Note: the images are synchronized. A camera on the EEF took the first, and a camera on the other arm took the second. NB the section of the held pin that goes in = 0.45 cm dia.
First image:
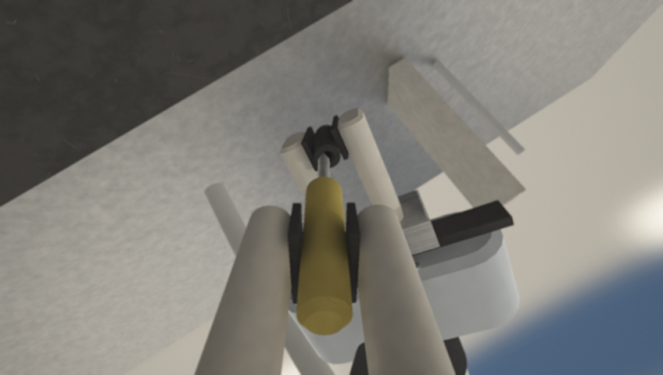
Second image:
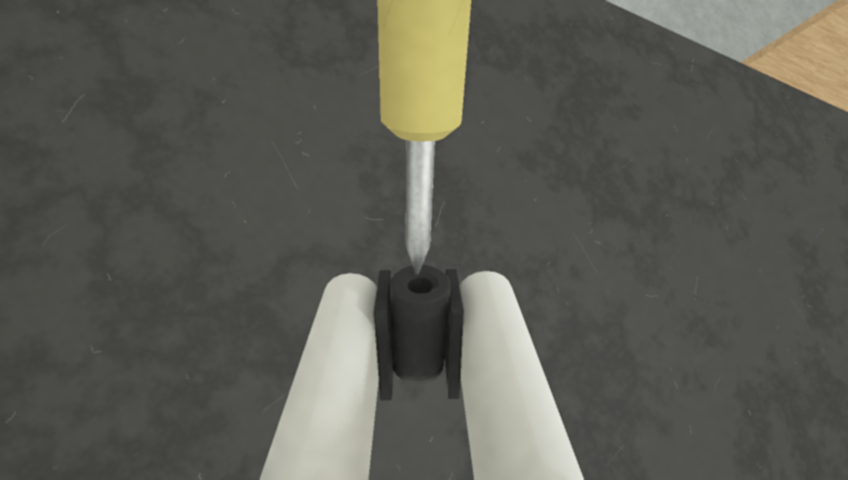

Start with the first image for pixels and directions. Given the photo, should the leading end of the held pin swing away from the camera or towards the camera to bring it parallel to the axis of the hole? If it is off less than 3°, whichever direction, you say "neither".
neither
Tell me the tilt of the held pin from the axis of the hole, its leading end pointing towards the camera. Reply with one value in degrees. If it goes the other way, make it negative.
0
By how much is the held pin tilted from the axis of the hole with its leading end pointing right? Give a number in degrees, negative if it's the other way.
0
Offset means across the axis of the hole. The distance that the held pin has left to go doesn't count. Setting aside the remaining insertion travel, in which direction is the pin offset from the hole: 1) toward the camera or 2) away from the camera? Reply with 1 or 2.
1
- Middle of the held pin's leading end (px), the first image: (323, 153)
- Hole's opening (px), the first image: (327, 157)
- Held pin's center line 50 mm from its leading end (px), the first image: (324, 229)
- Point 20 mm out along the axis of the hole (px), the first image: (328, 181)
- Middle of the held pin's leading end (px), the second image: (417, 273)
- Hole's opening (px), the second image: (420, 281)
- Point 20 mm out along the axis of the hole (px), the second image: (423, 186)
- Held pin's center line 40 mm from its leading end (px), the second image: (423, 48)
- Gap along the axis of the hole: 0.1 mm
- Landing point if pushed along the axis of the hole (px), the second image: (417, 273)
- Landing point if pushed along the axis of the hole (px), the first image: (323, 153)
